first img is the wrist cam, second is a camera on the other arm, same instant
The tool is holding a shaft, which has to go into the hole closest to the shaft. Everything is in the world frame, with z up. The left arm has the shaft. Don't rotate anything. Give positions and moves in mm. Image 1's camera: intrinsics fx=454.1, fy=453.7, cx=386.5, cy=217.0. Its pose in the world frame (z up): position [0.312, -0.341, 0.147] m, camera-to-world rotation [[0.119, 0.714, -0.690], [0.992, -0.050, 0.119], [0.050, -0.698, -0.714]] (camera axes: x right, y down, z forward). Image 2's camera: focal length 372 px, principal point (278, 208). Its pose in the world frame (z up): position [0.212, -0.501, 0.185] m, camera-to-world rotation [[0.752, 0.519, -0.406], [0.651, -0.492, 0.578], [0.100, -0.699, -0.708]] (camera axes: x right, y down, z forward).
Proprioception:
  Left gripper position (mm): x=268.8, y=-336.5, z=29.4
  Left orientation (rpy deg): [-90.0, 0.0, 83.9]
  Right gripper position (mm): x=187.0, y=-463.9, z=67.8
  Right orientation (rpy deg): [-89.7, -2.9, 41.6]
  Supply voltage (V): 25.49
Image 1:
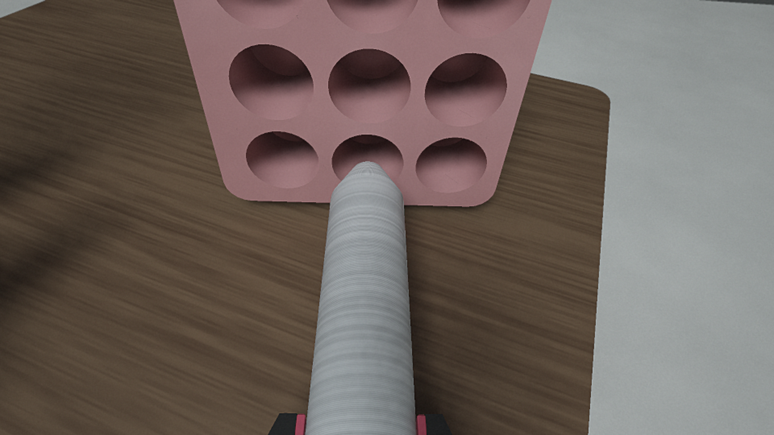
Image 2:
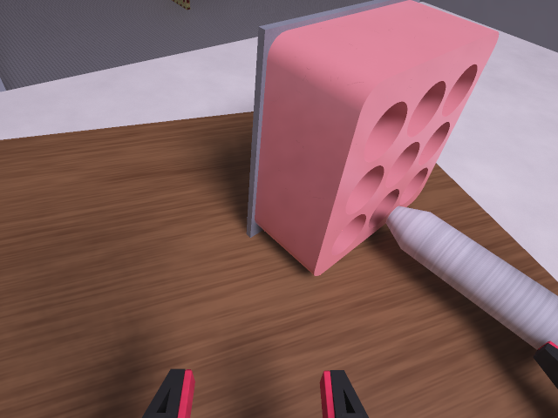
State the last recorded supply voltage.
25.49 V

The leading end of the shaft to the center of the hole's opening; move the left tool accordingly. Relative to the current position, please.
x=-6.5, y=0.5, z=0.1
